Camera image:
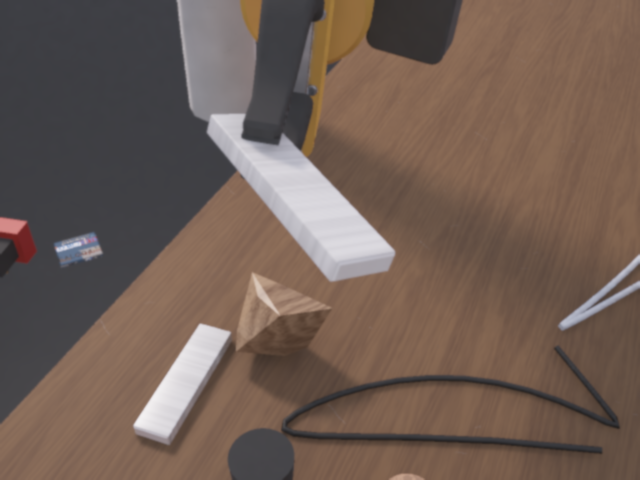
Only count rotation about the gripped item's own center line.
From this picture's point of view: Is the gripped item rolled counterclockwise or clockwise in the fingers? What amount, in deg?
Clockwise, 12 deg

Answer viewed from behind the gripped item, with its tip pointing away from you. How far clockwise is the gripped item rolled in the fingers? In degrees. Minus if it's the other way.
-12

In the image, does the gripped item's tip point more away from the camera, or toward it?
Toward
